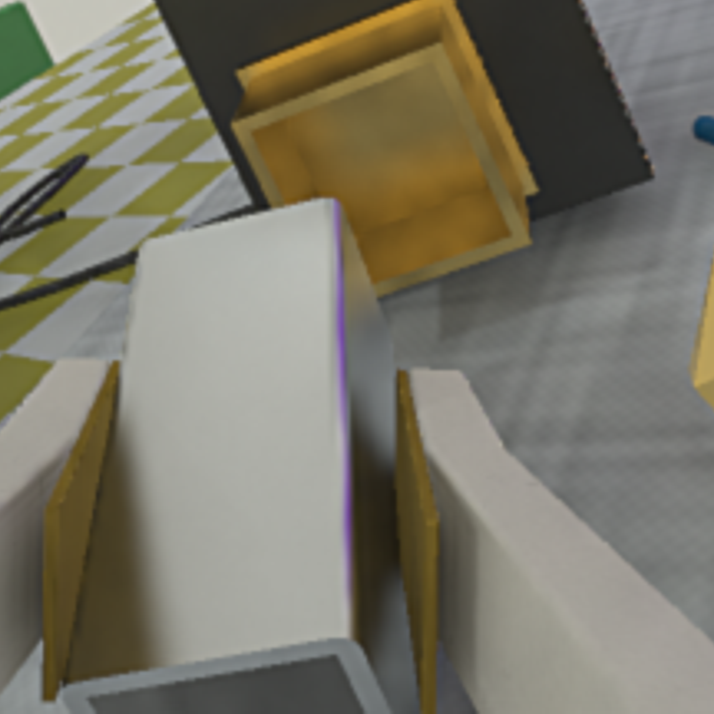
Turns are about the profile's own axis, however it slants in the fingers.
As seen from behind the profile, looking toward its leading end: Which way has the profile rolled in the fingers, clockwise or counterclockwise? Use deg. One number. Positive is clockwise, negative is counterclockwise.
-17.9
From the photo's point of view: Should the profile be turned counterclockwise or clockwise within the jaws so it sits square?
clockwise
